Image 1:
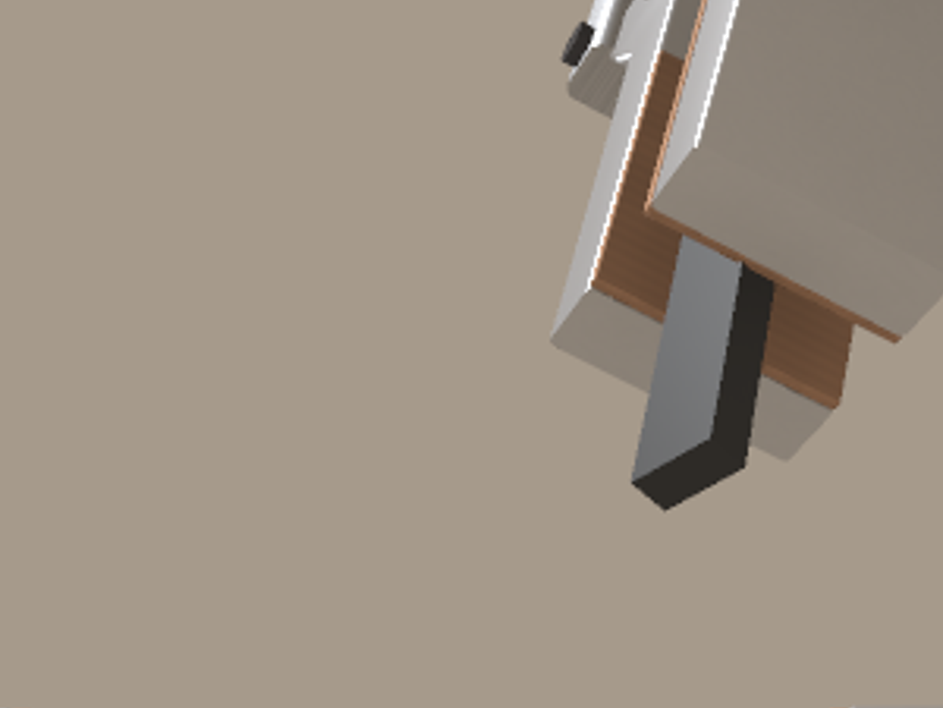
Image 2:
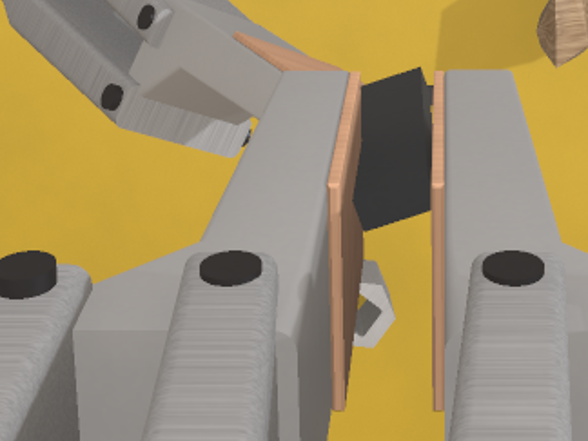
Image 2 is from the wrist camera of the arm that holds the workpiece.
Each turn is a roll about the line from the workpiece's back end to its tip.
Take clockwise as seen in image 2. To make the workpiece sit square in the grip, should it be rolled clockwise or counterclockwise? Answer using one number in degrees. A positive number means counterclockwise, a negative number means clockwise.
-18
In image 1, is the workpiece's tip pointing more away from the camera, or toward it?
Toward
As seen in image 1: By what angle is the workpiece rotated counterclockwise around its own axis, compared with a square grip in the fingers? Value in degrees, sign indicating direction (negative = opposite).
-18
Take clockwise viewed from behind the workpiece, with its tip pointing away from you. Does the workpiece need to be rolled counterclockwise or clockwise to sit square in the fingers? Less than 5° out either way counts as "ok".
Clockwise
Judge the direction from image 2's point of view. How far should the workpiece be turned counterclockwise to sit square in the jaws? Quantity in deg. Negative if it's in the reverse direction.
-18
